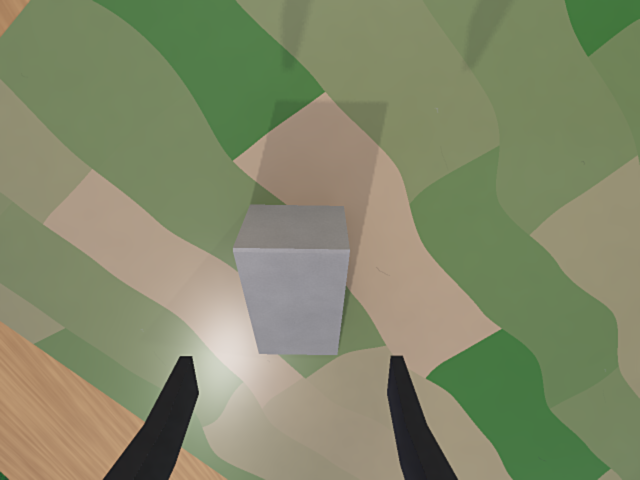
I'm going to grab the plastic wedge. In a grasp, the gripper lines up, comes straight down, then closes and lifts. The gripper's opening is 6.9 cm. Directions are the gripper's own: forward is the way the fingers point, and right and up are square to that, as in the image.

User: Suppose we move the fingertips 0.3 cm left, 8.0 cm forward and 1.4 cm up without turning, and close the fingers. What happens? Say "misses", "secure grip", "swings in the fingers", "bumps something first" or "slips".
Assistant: secure grip

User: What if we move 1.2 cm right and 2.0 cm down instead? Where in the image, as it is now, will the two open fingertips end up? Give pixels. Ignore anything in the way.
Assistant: (234, 413) and (416, 413)

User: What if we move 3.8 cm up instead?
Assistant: (179, 285) and (397, 285)
